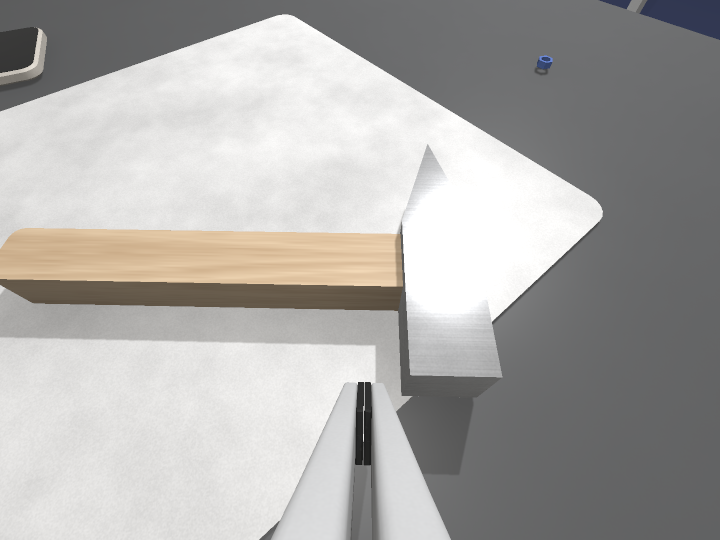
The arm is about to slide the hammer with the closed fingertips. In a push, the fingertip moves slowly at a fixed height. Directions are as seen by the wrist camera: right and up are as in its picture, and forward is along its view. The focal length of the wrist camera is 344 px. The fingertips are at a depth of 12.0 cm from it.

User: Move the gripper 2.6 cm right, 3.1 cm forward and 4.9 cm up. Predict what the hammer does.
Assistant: It slides along with almost no turn.
